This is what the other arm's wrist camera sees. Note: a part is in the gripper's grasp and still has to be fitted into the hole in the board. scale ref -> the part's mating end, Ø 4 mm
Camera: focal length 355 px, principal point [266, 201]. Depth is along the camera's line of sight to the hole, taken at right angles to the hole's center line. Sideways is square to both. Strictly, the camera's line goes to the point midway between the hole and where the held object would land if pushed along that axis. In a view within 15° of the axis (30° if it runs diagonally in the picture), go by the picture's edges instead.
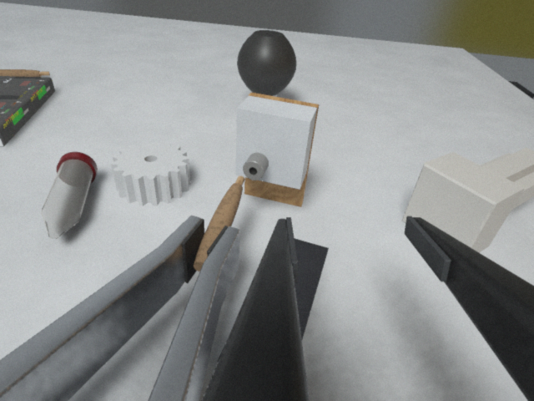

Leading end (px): [241, 178]
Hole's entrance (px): [253, 171]
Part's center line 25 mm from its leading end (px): [228, 207]
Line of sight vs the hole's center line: 35.5°
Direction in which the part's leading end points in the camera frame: [0.19, -0.59, 0.79]
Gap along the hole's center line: 0.5 mm
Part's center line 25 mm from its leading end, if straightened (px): [223, 205]
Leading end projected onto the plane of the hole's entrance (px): [241, 178]
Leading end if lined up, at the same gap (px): [252, 171]
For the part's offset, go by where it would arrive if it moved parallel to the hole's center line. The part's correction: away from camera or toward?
Toward the camera.
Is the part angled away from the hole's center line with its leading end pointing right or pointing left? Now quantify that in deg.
5.1° left
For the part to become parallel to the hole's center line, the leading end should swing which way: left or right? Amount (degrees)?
5.1° right
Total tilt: 5.4°
